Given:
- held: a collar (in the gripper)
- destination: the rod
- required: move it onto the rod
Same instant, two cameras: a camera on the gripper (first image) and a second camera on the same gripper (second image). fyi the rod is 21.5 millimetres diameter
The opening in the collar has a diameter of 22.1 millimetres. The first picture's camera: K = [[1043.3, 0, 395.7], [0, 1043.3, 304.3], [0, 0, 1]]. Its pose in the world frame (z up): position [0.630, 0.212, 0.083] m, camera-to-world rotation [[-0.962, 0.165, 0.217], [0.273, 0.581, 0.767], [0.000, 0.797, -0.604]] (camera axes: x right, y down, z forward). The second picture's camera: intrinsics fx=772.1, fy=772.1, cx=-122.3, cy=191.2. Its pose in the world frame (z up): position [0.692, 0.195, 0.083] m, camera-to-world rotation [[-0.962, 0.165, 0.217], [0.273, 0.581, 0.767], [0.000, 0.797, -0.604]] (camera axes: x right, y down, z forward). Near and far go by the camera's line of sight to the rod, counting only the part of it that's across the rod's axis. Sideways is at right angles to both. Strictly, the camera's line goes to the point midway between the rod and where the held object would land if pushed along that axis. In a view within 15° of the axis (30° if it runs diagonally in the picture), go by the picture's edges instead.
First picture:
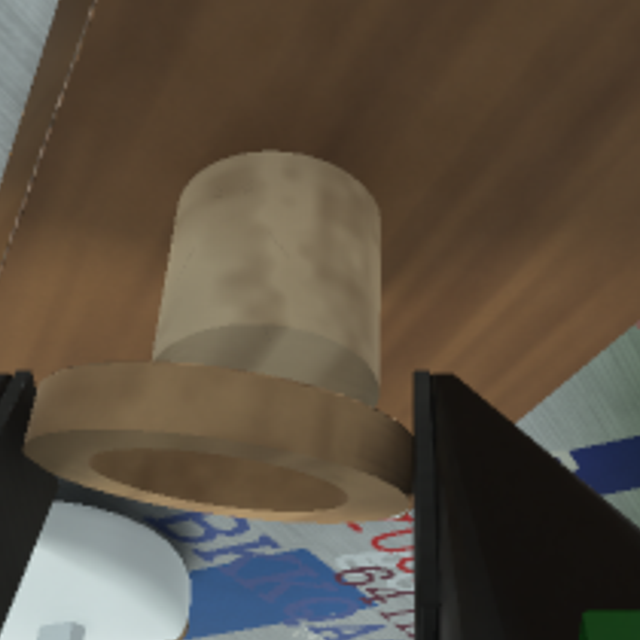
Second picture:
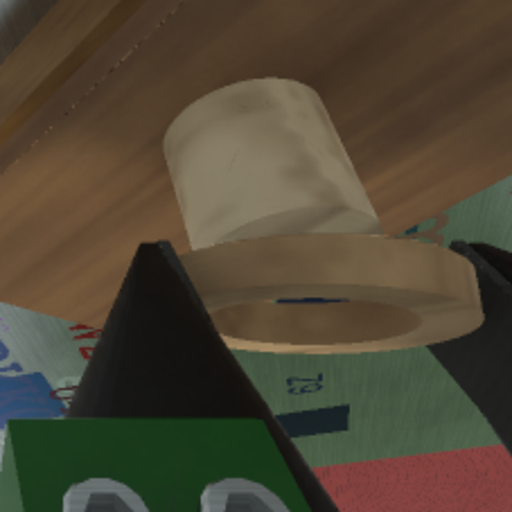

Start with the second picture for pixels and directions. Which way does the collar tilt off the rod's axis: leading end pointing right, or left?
right
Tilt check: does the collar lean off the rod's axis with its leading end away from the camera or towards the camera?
towards
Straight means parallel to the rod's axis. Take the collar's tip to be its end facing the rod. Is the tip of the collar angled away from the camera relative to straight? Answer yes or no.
no
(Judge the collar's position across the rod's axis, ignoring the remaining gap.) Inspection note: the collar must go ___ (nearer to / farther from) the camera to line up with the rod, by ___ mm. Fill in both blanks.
Farther from, 5 mm
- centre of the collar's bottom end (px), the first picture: (230, 422)
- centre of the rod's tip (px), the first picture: (265, 391)
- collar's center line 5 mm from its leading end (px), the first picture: (220, 479)
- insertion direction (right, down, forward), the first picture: [0.00, -0.80, 0.60]
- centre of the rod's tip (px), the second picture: (287, 255)
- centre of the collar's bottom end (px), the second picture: (302, 279)
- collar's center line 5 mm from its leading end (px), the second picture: (306, 321)
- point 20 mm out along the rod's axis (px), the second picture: (345, 408)
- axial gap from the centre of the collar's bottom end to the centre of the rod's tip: 6 mm
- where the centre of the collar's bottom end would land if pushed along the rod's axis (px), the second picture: (285, 236)
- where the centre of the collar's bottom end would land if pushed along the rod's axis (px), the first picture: (236, 365)
